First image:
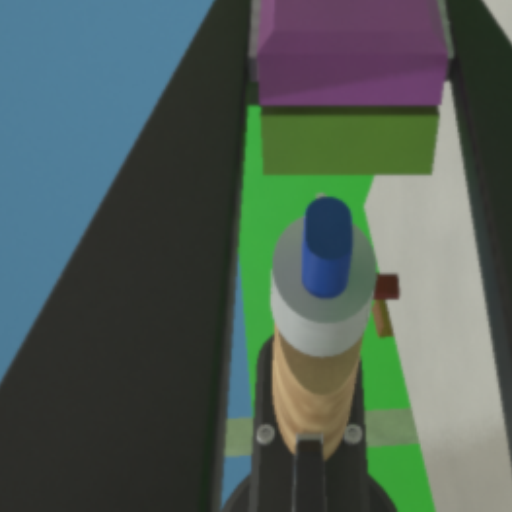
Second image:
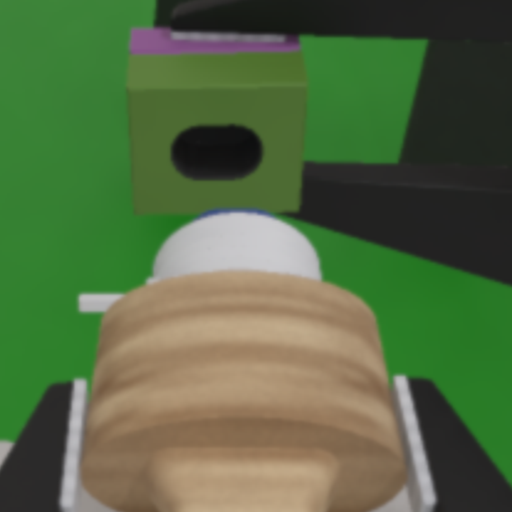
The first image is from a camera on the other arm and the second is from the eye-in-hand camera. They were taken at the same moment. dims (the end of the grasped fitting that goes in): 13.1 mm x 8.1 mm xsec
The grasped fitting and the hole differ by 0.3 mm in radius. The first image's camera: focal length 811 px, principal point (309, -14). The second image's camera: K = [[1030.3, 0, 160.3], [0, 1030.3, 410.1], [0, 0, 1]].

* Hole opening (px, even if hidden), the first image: (344, 104)
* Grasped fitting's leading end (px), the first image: (328, 227)
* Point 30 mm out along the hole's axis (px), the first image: (339, 231)
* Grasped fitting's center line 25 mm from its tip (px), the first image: (319, 309)
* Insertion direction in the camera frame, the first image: [0.00, -0.81, -0.59]
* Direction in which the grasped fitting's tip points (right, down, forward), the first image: [0.05, -0.79, -0.61]
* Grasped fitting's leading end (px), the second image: (235, 233)
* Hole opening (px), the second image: (216, 153)
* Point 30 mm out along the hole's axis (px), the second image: (222, 259)
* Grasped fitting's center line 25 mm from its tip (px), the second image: (237, 338)
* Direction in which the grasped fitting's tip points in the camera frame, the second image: [0.04, -0.64, 0.77]
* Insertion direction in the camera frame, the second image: [0.01, -0.68, 0.74]
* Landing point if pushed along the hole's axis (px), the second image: (228, 141)
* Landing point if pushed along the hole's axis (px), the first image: (331, 113)
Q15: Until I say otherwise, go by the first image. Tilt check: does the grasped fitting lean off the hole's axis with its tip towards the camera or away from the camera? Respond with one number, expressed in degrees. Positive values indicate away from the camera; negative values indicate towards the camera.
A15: -1
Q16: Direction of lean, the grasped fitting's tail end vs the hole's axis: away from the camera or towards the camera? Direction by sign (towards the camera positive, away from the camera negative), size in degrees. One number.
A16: -1
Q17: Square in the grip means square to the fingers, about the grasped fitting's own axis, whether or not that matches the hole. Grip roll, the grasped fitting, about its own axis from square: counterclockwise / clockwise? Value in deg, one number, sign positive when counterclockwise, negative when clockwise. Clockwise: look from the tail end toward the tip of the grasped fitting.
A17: 0
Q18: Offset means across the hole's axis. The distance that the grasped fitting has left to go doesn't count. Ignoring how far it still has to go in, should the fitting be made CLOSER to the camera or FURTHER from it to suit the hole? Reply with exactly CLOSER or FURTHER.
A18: FURTHER
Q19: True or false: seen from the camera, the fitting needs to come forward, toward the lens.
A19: False
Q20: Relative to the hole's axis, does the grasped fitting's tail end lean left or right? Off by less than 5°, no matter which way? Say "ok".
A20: ok
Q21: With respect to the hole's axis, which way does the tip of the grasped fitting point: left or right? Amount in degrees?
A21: 3° right
